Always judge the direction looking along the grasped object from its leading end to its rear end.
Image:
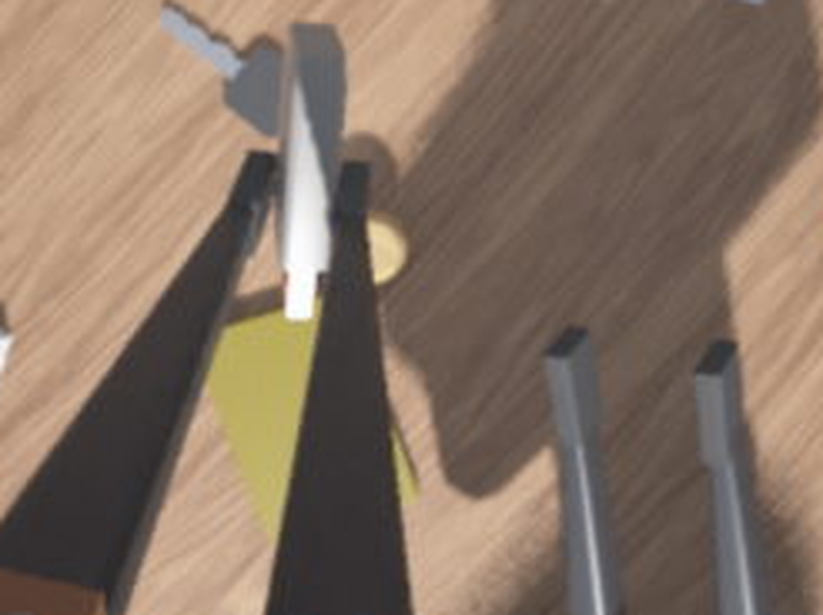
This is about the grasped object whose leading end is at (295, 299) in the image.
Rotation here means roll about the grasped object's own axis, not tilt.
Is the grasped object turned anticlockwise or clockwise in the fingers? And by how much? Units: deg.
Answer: Clockwise, 13°
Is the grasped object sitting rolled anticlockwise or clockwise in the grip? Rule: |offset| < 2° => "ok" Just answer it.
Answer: Clockwise
